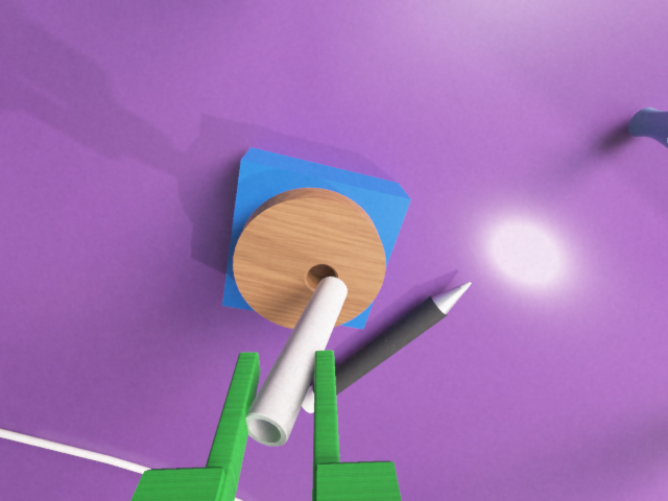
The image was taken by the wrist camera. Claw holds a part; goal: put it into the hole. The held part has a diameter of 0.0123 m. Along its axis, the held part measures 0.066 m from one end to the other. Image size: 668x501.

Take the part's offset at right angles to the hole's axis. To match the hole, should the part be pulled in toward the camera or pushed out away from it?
Pulled in
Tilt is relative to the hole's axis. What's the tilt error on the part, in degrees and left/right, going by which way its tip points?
17.9° right
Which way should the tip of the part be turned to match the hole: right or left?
Left
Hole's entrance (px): (321, 278)
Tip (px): (332, 289)
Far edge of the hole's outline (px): (322, 291)
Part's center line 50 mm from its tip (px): (287, 382)
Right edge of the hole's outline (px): (336, 277)
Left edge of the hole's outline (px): (306, 279)
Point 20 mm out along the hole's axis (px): (322, 306)
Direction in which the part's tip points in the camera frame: [0.26, -0.46, 0.85]
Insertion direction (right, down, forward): [-0.05, -0.47, 0.88]
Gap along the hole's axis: 6.0 mm
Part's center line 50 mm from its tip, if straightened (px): (341, 386)
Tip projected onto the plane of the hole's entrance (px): (331, 281)
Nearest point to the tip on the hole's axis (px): (321, 286)
